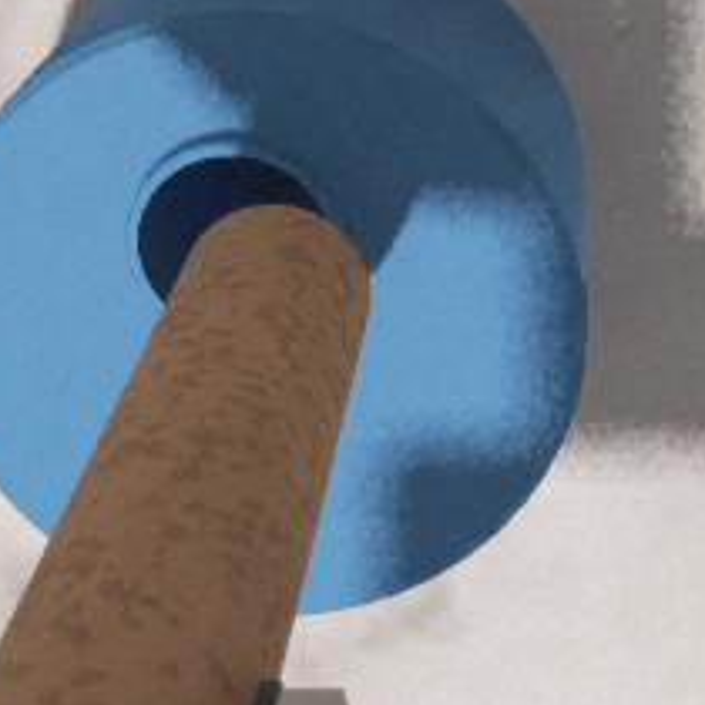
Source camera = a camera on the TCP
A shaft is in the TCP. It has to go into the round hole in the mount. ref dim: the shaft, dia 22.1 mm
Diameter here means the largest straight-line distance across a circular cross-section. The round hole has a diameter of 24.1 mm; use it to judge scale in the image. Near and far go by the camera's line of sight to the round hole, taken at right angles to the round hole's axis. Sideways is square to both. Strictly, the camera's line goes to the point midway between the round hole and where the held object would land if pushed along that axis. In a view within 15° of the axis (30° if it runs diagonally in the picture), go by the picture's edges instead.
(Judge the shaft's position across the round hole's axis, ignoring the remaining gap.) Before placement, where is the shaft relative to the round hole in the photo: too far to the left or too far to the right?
It's too far to the right.
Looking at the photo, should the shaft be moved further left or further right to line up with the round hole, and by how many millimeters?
Further left, 6.7 mm
